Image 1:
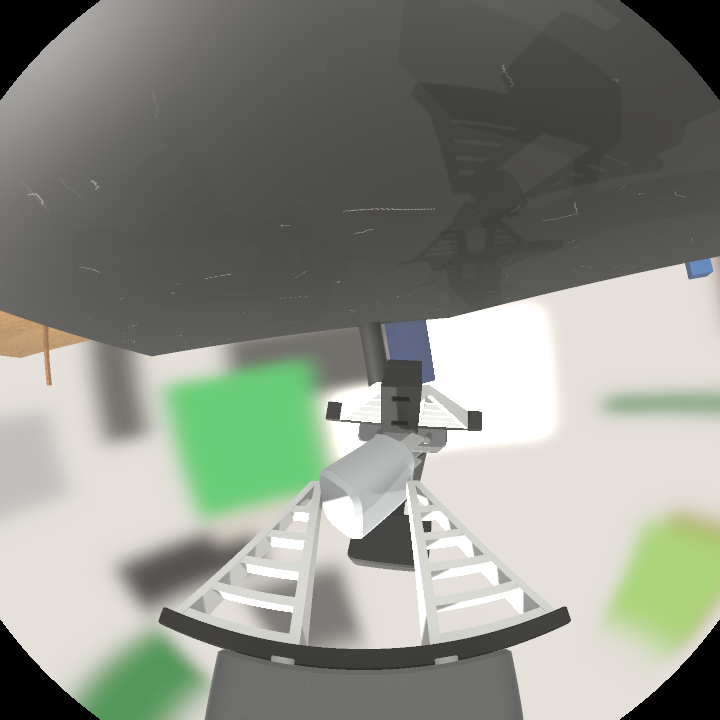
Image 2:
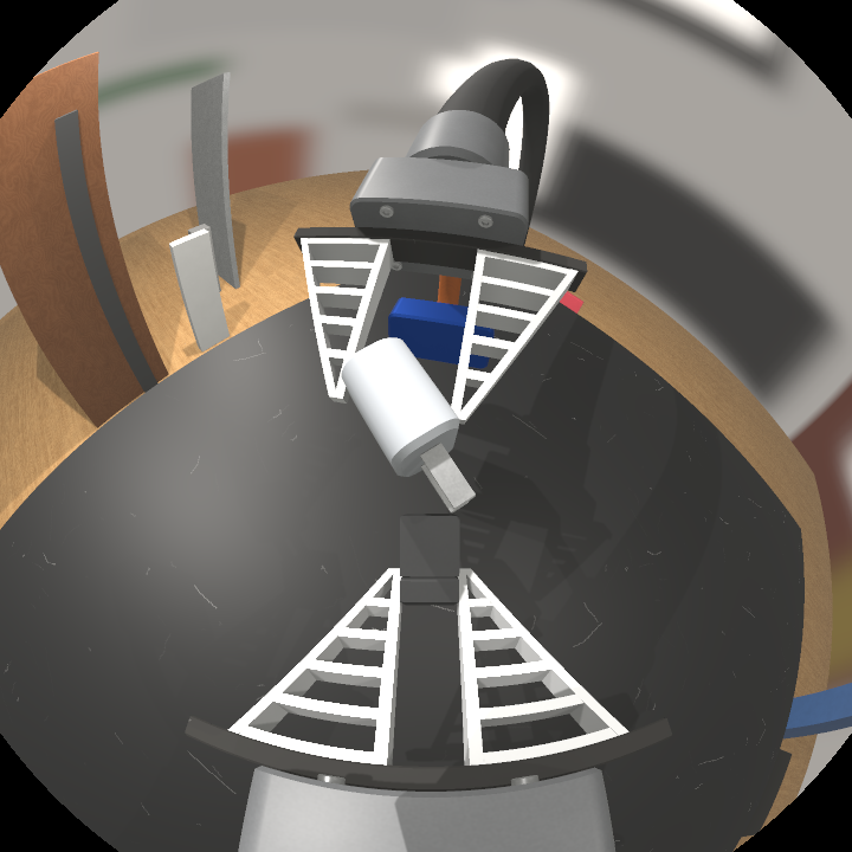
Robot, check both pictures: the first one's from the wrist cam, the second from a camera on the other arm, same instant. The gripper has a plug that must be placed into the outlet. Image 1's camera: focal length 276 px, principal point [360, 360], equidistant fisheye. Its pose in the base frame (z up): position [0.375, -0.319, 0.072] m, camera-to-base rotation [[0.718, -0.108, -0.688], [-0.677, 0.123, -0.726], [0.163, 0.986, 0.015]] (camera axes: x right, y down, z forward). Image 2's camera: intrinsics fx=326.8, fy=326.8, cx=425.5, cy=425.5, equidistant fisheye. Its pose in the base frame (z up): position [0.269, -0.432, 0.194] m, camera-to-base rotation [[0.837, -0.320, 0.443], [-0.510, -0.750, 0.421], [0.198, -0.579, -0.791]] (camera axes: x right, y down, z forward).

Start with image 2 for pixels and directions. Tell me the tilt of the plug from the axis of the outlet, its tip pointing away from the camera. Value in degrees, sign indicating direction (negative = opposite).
-4
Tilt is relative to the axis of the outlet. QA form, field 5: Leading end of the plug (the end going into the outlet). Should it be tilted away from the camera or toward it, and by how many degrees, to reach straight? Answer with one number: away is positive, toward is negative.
4°
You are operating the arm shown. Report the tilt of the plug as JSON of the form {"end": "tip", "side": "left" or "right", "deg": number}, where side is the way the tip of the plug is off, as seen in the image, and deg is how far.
{"end": "tip", "side": "right", "deg": 33}
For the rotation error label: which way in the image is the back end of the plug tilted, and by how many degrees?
Left, 33°
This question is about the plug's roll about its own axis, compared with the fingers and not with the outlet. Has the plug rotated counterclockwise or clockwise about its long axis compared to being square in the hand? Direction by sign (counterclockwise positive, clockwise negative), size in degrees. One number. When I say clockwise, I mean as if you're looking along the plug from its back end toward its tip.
1
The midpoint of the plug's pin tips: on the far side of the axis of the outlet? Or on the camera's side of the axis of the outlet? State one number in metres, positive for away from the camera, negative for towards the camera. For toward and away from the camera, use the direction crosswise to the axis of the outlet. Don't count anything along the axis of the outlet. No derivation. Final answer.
-0.0168
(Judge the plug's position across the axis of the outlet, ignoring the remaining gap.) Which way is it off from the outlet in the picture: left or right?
Right
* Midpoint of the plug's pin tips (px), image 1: [417, 447]
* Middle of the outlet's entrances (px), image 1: [400, 411]
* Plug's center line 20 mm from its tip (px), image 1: [389, 470]
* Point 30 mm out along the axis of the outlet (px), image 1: [392, 462]
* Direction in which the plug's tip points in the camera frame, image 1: [0.69, -0.25, 0.67]
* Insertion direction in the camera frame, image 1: [0.20, -0.43, 0.88]
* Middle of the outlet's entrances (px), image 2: [429, 514]
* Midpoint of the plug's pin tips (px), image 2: [462, 505]
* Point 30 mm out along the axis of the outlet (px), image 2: [430, 422]
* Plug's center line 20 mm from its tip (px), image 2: [423, 444]
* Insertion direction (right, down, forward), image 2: [0.00, 0.97, -0.24]
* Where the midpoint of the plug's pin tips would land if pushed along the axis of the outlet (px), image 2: [462, 516]
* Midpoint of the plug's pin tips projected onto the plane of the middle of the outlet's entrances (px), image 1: [417, 443]
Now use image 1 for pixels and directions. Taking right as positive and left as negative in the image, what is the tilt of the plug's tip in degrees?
32°
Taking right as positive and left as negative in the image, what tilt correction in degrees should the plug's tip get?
-32°
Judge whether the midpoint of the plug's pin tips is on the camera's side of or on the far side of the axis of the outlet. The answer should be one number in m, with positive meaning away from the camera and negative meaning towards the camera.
0.0172
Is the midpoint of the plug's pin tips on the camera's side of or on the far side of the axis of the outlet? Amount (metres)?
0.0172 m to the far side
